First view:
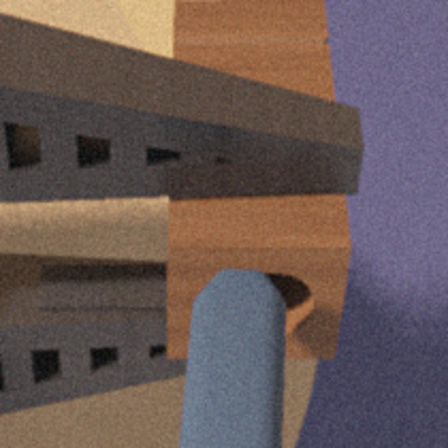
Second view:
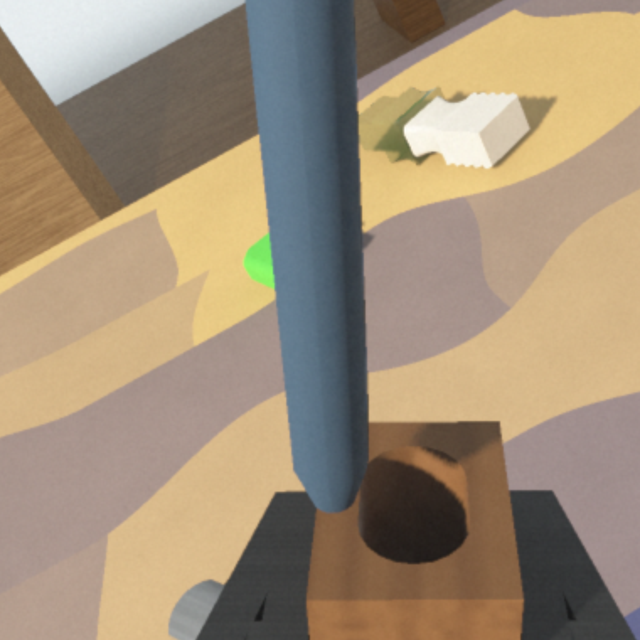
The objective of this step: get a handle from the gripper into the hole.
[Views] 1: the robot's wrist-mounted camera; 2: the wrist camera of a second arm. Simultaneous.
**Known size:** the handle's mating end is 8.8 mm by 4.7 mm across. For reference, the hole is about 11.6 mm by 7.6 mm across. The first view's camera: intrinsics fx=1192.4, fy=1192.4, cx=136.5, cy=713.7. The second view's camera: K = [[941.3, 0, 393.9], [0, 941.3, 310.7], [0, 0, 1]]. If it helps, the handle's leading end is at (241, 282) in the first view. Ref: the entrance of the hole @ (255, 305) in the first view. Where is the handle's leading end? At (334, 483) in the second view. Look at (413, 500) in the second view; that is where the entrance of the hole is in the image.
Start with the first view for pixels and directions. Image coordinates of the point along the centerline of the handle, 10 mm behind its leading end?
(236, 353)
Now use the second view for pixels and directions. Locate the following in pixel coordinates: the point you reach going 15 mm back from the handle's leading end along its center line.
(322, 296)
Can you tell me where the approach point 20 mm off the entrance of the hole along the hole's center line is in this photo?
(411, 245)
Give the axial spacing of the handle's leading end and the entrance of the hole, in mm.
3
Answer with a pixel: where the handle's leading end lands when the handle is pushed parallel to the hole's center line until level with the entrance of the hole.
(337, 518)
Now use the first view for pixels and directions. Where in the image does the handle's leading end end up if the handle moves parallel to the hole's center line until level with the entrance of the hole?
(240, 260)
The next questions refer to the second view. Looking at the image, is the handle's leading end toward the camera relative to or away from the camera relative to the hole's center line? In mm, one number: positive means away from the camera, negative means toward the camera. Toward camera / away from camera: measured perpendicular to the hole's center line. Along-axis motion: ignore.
-1
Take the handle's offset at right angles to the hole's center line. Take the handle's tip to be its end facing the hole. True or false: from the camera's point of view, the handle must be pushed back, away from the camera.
True
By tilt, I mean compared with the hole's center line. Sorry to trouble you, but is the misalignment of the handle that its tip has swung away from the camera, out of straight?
Yes
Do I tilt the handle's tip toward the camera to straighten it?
Yes.
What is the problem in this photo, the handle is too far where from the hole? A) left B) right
A
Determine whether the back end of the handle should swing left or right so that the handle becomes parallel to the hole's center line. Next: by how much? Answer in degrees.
0 degrees
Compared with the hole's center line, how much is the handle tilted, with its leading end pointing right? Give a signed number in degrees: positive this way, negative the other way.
0
